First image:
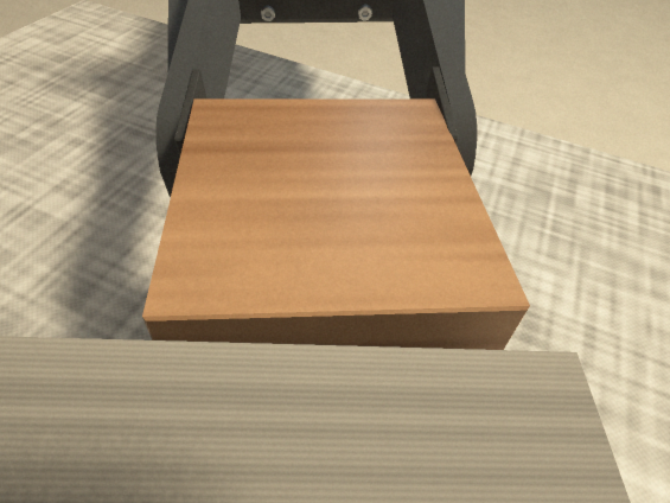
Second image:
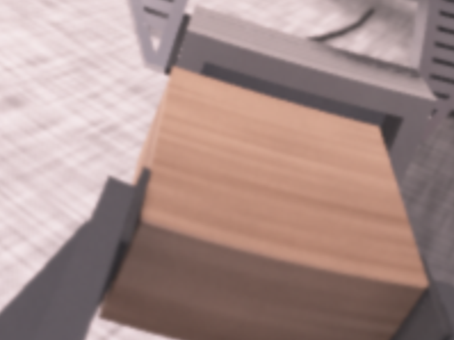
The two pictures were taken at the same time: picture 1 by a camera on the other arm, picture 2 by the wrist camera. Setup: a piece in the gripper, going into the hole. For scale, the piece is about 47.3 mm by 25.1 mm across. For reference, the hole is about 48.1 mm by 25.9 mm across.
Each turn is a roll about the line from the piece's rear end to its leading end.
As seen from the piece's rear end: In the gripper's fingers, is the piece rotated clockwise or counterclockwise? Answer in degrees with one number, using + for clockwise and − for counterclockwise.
-2

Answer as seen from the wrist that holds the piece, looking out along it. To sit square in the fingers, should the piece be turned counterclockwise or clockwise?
Clockwise

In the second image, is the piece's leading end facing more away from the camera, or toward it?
Away

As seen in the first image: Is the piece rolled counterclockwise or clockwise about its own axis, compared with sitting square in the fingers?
Clockwise

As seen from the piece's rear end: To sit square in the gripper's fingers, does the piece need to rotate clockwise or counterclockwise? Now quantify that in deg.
2° clockwise
